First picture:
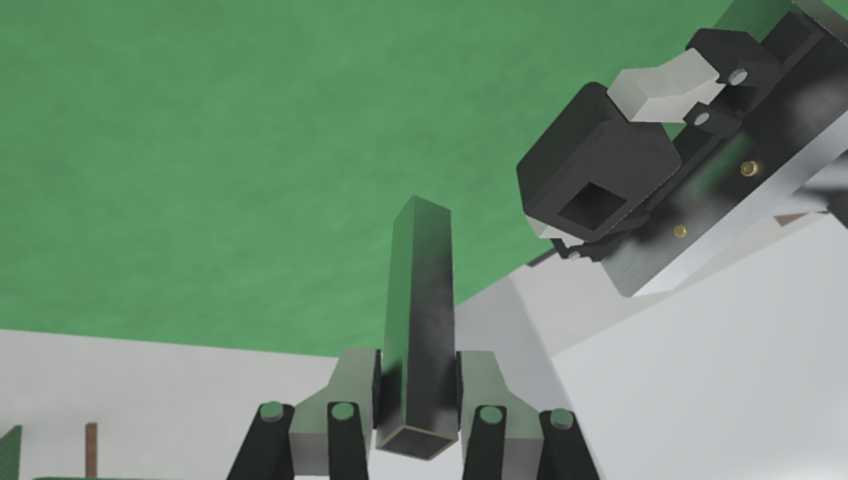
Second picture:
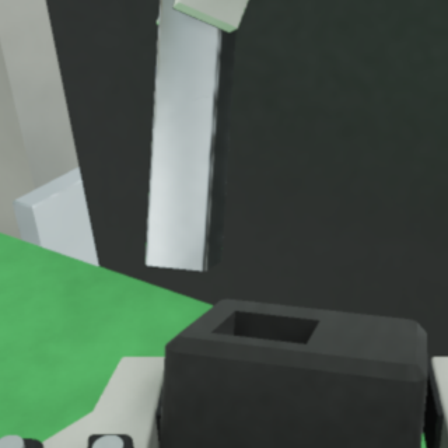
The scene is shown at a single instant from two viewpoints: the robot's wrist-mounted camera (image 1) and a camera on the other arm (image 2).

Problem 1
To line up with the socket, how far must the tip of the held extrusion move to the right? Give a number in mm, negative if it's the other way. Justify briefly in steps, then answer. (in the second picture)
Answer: Leading end at (184, 262), socket at (268, 326)
Gap along the axis ≈ 0.4 mm
Pushed straight in, it lands at (184, 264)
Its miss has a component of 85.2 px to the left
Scale that way ≈ 4.8 px/mm
Offset = 85.2 / 4.8 = 17.8 mm
Answer: 17.8
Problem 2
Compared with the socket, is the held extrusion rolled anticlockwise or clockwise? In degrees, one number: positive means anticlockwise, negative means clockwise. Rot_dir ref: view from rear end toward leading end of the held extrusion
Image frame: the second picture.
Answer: 1
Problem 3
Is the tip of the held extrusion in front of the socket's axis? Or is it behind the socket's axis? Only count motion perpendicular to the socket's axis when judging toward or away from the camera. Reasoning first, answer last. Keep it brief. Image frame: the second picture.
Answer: The second picture: leading end at (184, 262), socket at (268, 326)
The first picture: leading end at (422, 217), socket at (591, 207)
Let g be the gap along the axis, d the offset away from the second picture's camera, and s the offset to the right in the second picture
s ≈ -17.7 mm
In the second picture it looks 13.9 mm out along the axis: 0.96 g + 0.26 d + 0.02 s = 13.9
In the first picture it looks -52.6 mm across the axis (right is positive): -0.78 d + 0.62 s = -52.6
Solving: g = 0.4 mm, d = 53.4 mm
Answer: behind
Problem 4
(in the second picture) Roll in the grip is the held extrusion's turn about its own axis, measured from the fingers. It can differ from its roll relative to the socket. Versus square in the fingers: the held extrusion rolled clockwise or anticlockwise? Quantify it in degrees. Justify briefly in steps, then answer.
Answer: Across its leading end, its midline runs from (155, 259) to (214, 265)
Square in the fingers, that would run from (153, 262) to (214, 263)
So it's rolled about 27° clockwise
Answer: 27° clockwise
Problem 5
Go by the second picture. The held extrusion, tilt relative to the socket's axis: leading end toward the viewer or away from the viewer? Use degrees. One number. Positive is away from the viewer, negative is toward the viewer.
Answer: 0
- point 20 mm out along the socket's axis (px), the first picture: (605, 251)
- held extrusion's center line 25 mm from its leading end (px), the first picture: (420, 273)
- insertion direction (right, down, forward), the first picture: [0.02, -0.71, 0.70]
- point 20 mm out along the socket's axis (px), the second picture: (276, 212)
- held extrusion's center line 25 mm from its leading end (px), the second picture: (190, 160)
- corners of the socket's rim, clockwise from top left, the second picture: (210, 332), (235, 310), (320, 320), (306, 344)
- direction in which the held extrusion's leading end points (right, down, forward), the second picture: [-0.07, 0.99, 0.09]
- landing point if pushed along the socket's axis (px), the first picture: (422, 216)
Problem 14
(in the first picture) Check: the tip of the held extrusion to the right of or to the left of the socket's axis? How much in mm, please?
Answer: 55.5 mm left
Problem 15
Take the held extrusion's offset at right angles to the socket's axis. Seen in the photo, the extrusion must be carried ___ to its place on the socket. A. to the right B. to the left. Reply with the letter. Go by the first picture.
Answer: A
